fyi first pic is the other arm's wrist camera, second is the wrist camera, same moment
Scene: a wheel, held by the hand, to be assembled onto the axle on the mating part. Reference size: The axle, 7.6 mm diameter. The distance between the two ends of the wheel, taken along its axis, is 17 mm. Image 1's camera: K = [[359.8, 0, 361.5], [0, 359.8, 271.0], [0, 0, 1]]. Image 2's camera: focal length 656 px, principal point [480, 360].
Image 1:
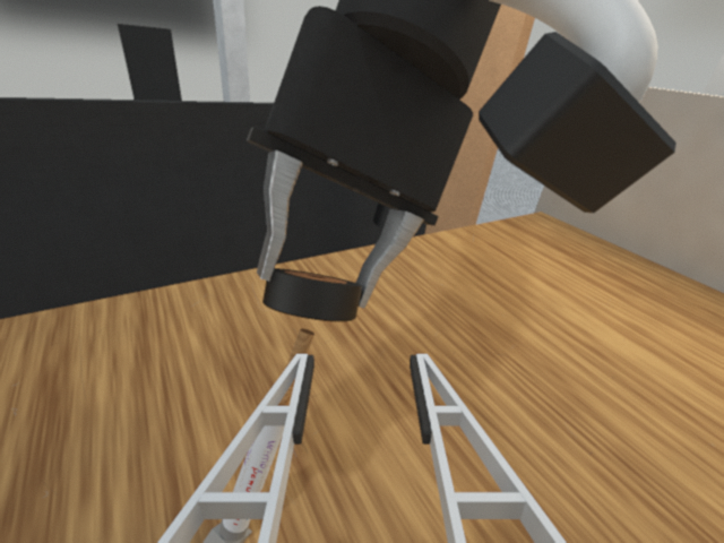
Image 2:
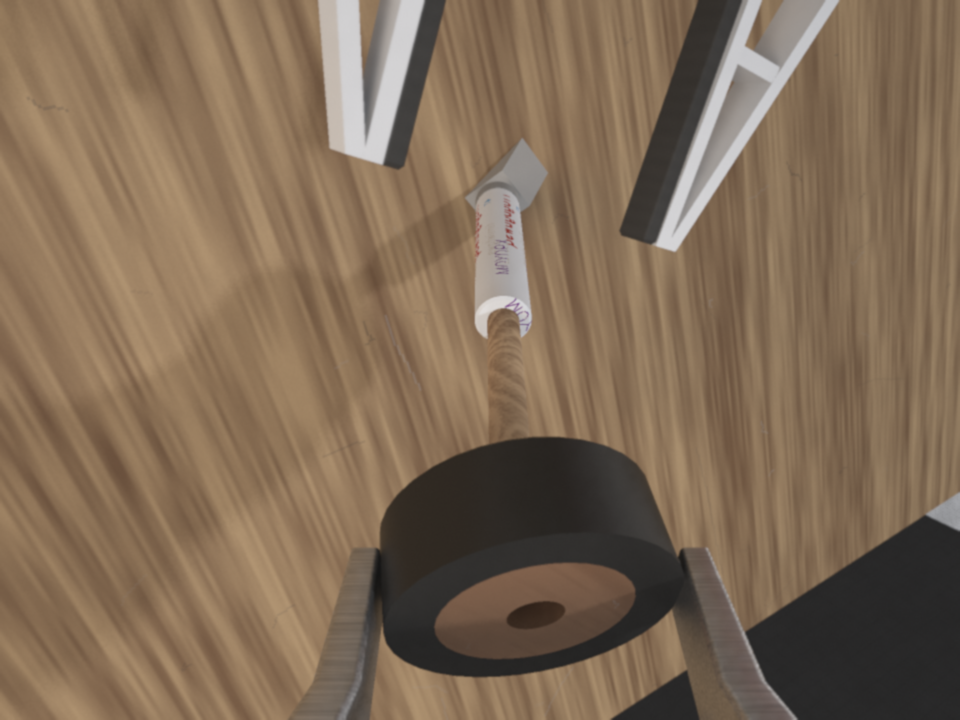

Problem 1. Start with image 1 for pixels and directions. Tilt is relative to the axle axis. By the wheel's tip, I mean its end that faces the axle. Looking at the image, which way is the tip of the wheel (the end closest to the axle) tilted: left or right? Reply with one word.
right

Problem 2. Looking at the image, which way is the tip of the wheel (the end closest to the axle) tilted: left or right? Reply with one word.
right

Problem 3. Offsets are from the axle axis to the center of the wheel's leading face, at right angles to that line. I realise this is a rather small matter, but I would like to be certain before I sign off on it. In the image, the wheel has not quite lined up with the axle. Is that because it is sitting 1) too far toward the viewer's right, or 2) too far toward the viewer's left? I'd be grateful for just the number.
2

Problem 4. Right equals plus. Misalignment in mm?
-2.5 mm

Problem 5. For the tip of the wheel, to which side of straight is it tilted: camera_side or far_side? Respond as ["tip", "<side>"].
["tip", "camera_side"]

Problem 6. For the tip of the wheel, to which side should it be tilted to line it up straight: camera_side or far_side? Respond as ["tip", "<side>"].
["tip", "far_side"]

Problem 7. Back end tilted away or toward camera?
away

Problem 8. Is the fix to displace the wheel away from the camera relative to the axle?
No

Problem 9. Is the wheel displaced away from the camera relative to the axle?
Yes
